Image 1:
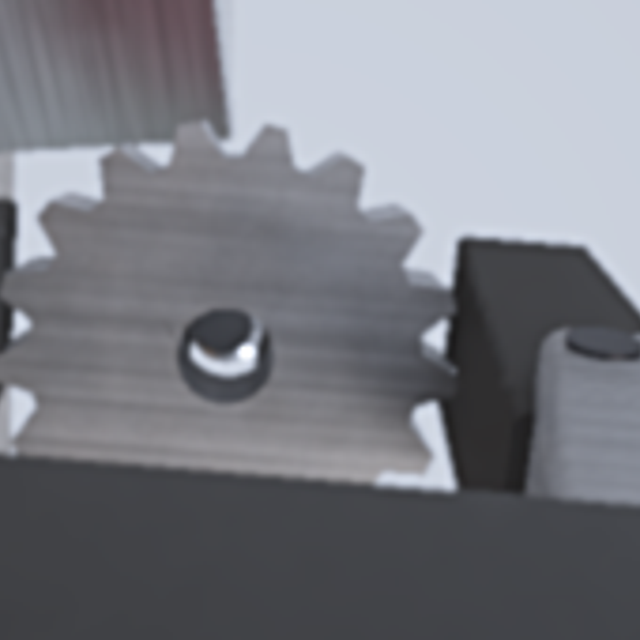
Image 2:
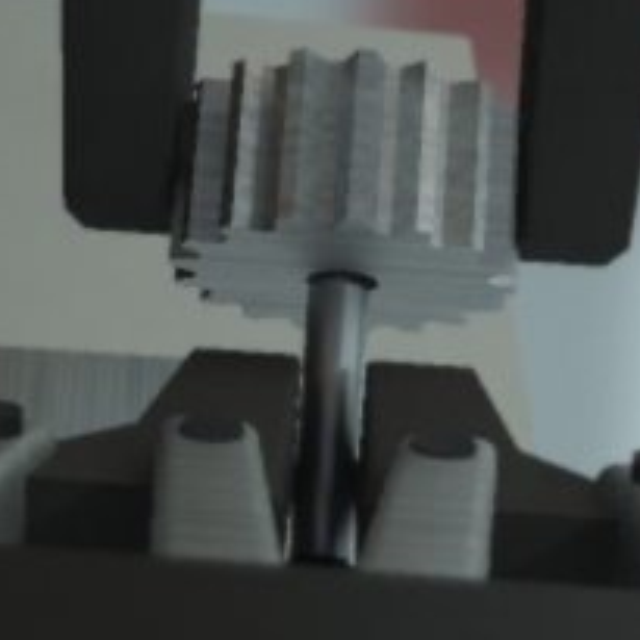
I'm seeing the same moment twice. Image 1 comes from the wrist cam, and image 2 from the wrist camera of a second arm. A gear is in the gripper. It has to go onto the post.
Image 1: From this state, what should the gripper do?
It's lined up and straight, so push it straight on.
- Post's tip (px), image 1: (225, 326)
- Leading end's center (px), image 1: (228, 331)
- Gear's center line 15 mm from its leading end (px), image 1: (225, 355)
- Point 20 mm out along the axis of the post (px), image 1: (222, 358)
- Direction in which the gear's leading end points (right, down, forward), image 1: [0.01, -0.14, 0.99]
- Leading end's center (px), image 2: (342, 282)
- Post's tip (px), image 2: (339, 285)
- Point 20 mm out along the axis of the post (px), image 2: (353, 88)
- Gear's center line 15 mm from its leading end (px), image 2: (352, 132)
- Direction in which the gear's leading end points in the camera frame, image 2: [-0.07, 0.97, -0.23]
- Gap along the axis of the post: 0 mm
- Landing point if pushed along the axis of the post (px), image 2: (341, 285)
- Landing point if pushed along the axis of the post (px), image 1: (228, 330)
